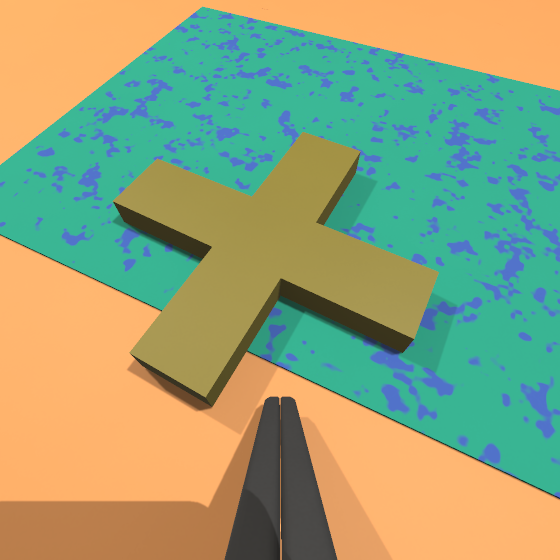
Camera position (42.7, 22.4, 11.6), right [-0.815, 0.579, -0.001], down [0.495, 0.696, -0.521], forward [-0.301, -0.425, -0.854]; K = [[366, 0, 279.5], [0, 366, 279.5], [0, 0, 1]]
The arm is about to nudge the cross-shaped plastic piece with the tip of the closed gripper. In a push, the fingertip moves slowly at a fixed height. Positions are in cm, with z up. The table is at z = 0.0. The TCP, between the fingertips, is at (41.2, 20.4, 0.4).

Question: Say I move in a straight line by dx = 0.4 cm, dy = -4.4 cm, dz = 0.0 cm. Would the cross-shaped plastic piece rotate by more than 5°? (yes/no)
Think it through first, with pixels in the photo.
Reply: The push goes from (280, 404) to (197, 303).
In the photo, it goes mostly up.
The center of mass is at (265, 244).
The push's line passes left of the center of mass.
Pushing up, left of the center of mass, turns it clockwise.
Answer: yes
